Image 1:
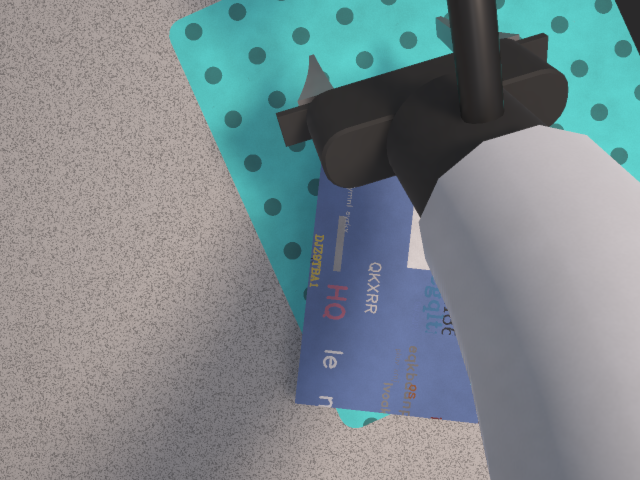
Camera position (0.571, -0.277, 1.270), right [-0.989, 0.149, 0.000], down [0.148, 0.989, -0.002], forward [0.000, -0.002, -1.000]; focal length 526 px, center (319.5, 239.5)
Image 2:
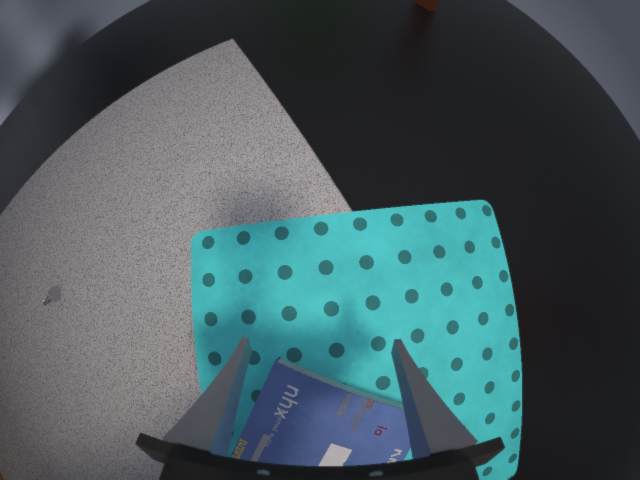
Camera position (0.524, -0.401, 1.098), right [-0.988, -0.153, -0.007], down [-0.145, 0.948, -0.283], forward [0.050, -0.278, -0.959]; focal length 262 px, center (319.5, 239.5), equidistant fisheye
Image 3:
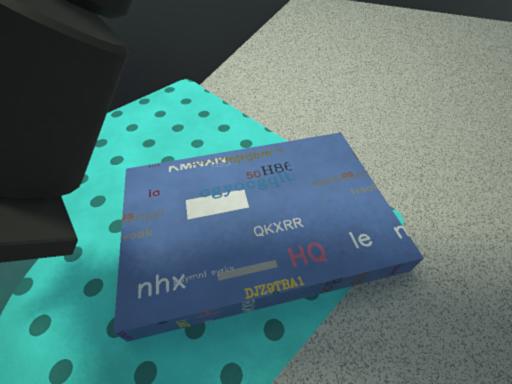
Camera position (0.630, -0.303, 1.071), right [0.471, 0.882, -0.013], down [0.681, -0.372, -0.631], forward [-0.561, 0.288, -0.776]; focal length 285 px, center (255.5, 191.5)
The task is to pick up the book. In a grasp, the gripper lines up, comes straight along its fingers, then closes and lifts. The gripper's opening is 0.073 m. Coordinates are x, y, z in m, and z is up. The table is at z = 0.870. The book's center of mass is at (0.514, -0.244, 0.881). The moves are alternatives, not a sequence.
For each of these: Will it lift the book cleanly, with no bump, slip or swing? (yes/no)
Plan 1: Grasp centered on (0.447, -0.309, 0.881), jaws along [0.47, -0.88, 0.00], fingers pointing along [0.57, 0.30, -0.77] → no
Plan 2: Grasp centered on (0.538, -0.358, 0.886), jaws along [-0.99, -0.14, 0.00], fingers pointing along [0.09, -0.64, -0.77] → no
